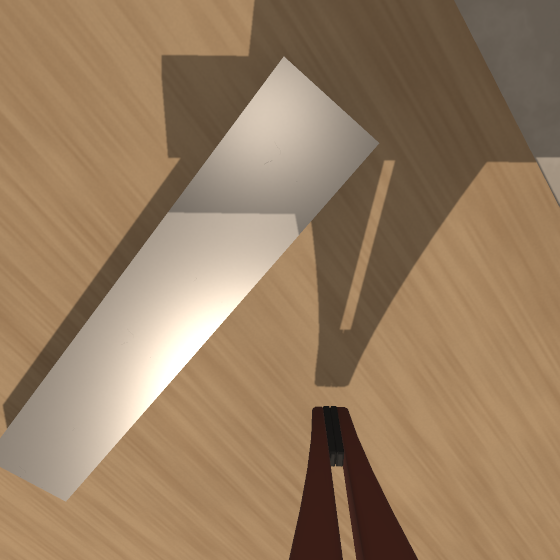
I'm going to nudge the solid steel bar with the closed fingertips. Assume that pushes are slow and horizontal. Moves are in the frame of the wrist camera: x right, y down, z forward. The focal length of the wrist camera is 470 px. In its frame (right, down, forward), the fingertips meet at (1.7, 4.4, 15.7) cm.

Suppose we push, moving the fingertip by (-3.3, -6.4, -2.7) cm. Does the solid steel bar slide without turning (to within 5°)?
No

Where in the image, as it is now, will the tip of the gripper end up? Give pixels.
(219, 209)

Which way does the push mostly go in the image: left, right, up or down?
up

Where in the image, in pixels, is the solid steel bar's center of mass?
(158, 313)

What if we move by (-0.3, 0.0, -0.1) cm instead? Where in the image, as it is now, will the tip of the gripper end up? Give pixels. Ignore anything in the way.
(321, 413)
